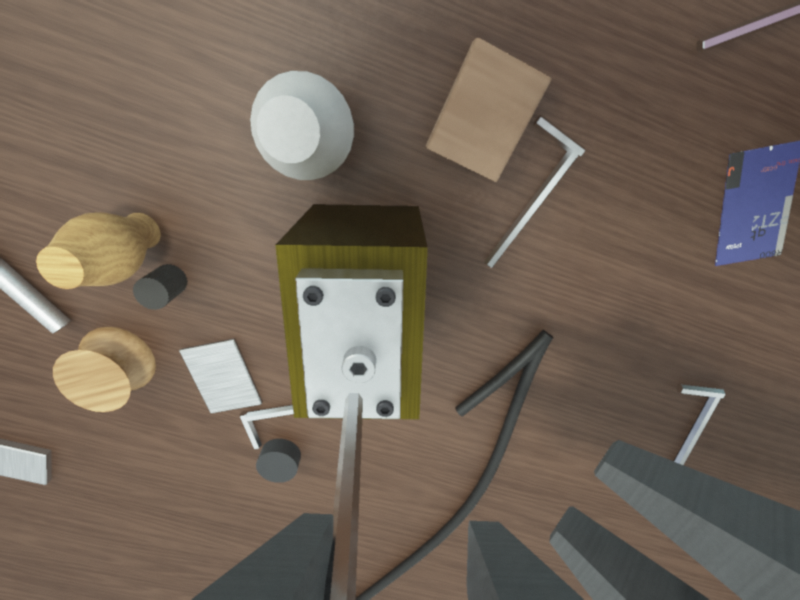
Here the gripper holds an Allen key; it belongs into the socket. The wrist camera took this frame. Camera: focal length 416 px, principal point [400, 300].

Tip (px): [354, 398]
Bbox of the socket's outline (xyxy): [350, 363, 366, 376]
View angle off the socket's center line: 34 degrees
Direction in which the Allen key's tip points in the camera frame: [-0.06, -0.37, 0.93]
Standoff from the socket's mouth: 1.5 cm
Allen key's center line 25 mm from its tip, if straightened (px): [344, 461]
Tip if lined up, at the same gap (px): [354, 397]
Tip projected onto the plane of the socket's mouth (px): [358, 371]

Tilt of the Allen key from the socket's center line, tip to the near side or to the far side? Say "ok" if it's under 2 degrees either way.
Far side

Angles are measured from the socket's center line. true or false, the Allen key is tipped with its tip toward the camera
false

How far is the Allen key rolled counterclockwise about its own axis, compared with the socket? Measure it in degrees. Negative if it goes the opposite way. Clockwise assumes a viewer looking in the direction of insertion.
0

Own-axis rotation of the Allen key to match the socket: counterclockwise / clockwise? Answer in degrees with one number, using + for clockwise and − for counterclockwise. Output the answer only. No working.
0

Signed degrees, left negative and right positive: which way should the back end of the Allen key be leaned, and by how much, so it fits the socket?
-3°

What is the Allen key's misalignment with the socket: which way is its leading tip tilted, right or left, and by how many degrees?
Left, 3 degrees

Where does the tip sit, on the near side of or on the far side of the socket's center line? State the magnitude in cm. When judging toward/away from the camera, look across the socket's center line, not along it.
0.1 cm to the far side
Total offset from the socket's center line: 0.1 cm
